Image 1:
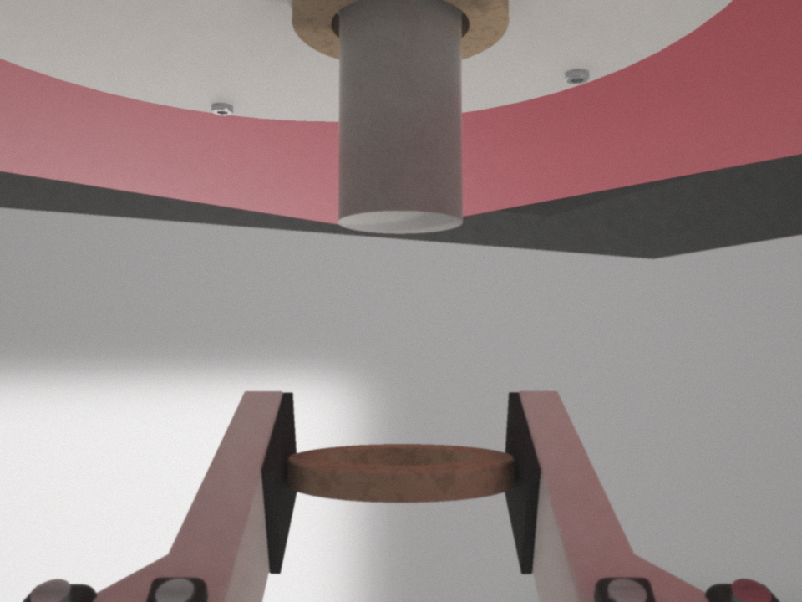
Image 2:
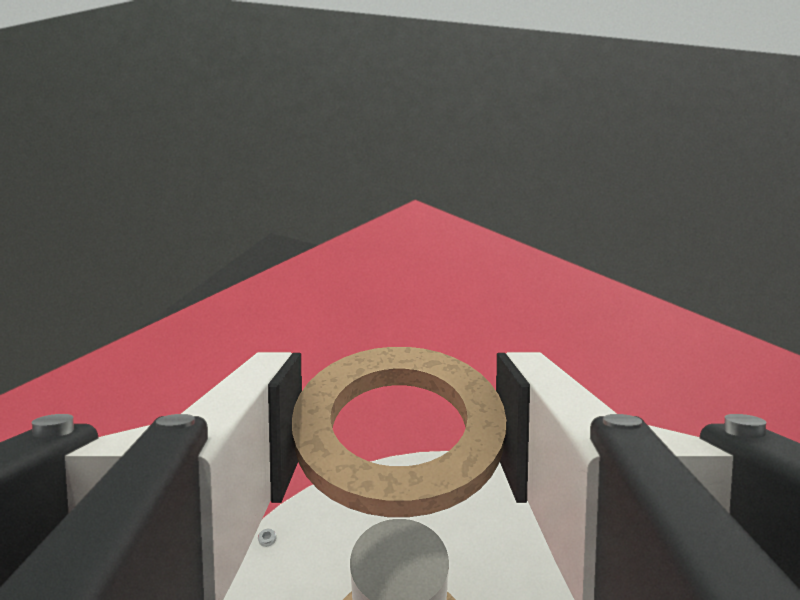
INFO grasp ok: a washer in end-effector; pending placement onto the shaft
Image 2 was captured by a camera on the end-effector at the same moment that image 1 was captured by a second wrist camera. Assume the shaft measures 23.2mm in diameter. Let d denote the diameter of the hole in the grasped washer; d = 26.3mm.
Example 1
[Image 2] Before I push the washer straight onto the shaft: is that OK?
Yes. It's lined up and straight, so push it straight on.
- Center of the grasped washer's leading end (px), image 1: (400, 455)
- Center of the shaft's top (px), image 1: (400, 223)
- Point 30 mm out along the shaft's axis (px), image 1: (400, 385)
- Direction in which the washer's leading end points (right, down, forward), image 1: [0.00, -1.00, 0.08]
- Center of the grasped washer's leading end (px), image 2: (399, 430)
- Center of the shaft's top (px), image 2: (399, 560)
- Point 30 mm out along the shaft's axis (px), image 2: (399, 474)
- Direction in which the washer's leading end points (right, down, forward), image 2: [0.00, 0.83, 0.56]
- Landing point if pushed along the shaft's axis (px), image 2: (399, 560)
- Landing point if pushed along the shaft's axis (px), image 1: (400, 223)

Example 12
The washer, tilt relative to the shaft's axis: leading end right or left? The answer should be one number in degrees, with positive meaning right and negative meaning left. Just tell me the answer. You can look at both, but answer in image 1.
0

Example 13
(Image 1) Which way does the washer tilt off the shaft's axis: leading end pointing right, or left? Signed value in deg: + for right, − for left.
0
